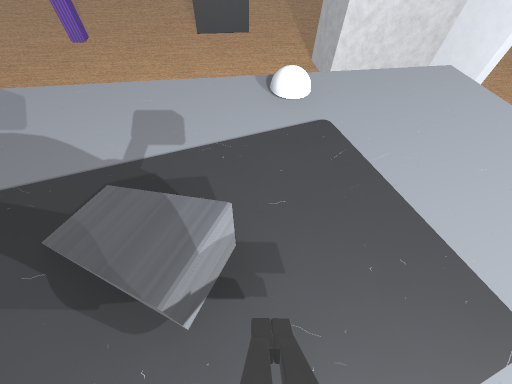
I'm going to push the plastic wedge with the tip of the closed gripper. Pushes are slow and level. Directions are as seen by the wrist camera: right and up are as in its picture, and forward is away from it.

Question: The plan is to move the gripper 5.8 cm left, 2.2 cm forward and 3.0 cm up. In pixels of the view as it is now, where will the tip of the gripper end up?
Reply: (167, 250)

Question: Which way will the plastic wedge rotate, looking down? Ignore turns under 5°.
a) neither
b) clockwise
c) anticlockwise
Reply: a

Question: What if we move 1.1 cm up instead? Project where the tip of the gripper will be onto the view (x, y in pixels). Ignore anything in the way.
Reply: (270, 301)
